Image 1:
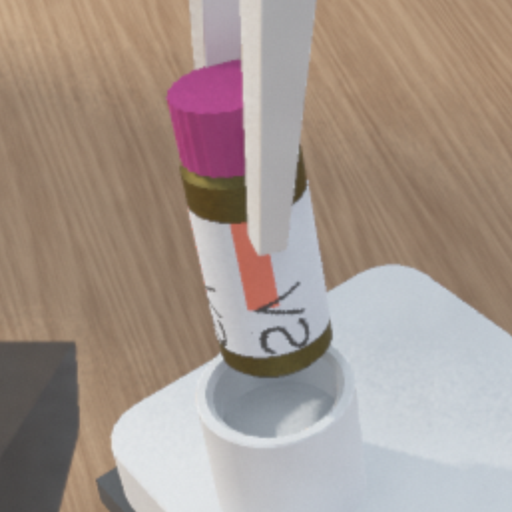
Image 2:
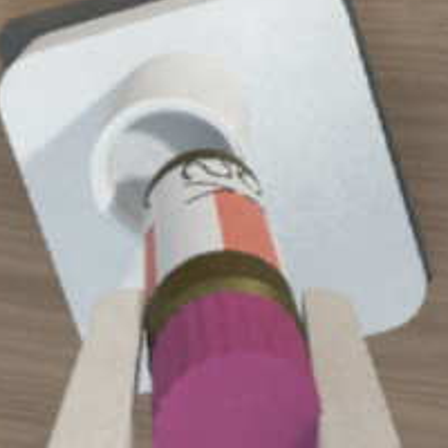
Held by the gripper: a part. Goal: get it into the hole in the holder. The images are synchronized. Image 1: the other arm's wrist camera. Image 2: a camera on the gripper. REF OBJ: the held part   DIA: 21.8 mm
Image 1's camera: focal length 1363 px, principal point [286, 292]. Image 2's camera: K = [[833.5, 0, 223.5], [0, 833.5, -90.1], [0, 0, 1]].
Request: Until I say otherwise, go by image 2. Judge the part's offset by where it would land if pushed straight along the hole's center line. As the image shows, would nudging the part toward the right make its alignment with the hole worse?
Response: Yes
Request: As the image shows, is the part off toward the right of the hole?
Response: Yes
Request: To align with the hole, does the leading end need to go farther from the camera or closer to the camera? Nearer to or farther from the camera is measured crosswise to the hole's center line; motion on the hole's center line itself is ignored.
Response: Closer
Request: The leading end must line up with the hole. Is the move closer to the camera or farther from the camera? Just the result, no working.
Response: Closer
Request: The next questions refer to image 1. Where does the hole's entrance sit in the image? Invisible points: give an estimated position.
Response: [274, 386]
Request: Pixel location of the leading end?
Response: [278, 349]
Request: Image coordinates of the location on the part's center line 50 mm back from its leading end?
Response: [232, 116]
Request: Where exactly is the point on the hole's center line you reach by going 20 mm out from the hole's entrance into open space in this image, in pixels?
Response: [261, 307]
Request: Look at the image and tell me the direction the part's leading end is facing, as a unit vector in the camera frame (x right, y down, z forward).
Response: [0.15, 0.82, 0.55]
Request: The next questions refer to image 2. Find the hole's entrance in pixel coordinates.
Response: [168, 176]
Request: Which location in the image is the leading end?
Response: [202, 199]
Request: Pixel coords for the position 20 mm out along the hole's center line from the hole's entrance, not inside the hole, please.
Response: [156, 232]
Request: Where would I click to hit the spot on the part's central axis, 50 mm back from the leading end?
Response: [233, 394]
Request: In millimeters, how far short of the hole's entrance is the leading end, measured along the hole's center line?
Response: 2.6 mm
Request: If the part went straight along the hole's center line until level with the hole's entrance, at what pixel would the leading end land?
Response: [203, 193]
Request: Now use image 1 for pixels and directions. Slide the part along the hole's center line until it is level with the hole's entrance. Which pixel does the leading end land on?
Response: [279, 359]
